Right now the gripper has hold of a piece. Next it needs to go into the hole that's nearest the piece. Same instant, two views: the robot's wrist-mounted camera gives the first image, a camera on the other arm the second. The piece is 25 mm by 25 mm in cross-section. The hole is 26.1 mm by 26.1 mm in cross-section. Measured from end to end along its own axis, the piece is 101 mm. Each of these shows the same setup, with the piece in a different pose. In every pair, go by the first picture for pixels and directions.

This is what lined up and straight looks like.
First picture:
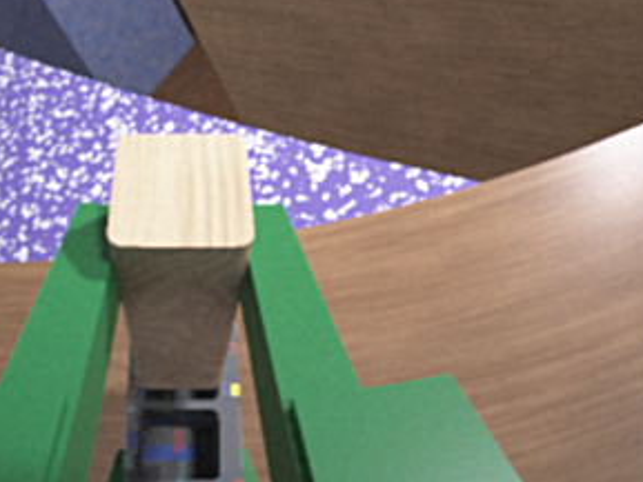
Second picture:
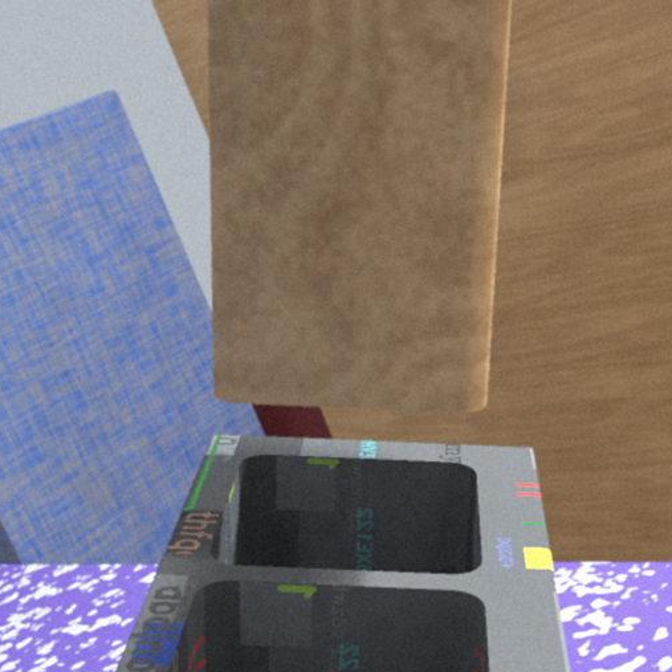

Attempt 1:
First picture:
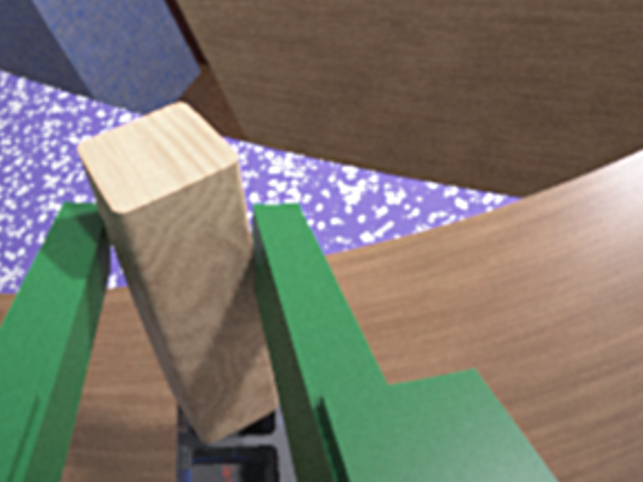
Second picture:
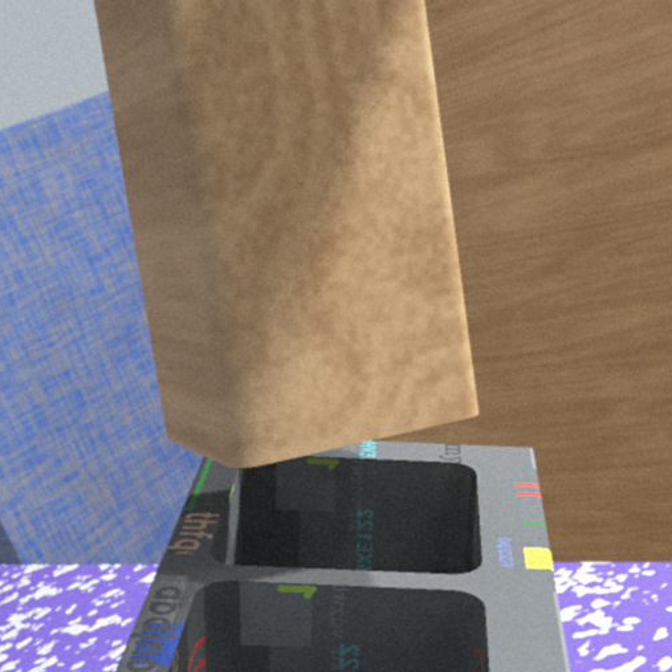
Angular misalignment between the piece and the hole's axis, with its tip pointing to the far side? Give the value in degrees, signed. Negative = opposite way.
-9
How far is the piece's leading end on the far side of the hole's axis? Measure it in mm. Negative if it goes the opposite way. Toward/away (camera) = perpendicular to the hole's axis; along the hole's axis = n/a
-2
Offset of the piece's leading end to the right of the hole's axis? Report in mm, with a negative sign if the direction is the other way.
-3

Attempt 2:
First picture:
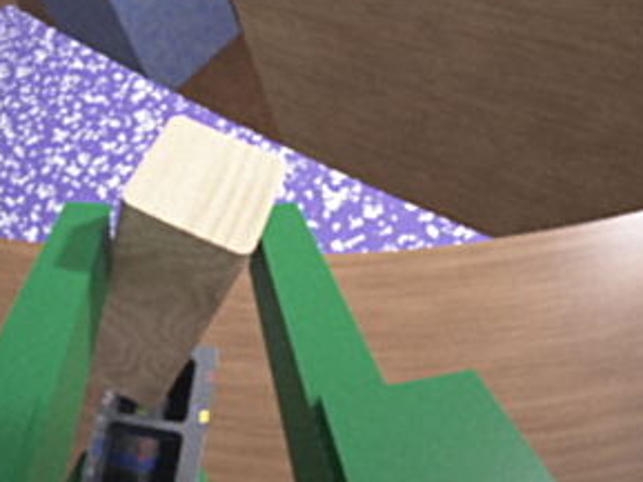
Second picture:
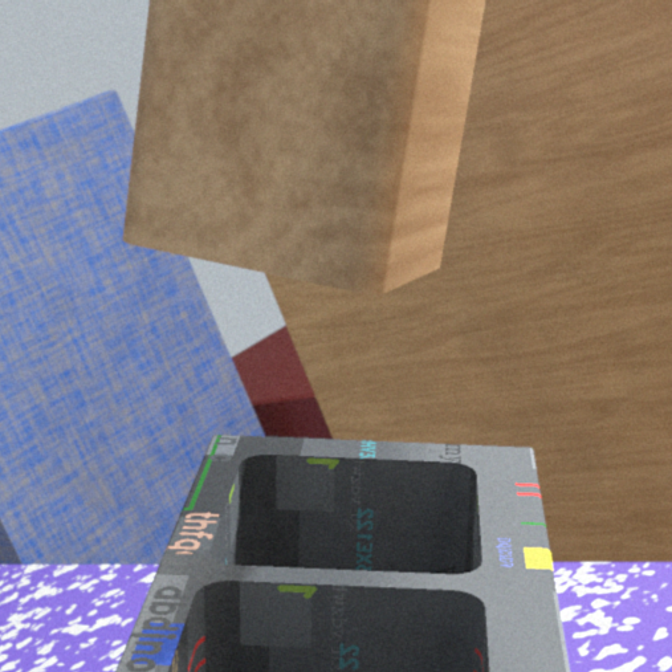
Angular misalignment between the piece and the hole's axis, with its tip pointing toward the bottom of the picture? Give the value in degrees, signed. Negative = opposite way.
5
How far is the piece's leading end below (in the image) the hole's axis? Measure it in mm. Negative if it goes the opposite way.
-2
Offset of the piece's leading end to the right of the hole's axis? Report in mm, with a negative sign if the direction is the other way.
-6

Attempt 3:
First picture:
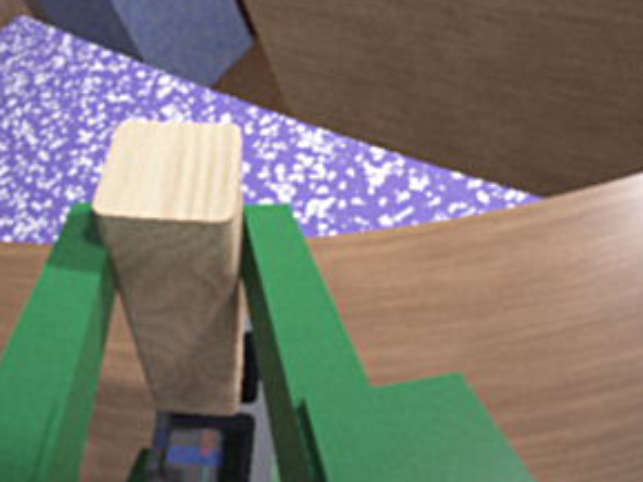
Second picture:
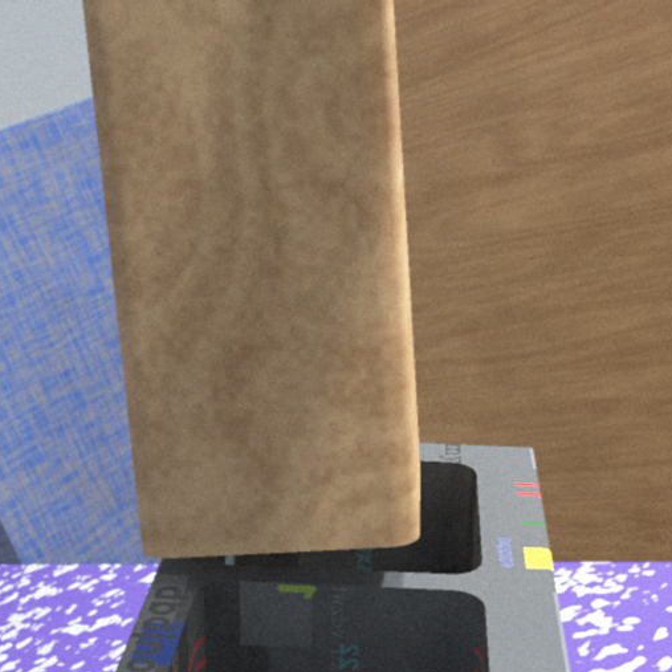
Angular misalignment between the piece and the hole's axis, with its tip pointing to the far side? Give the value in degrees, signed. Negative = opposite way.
-7
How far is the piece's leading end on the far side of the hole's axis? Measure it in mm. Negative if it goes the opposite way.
-6
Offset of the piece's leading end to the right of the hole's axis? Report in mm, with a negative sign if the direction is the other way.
-5
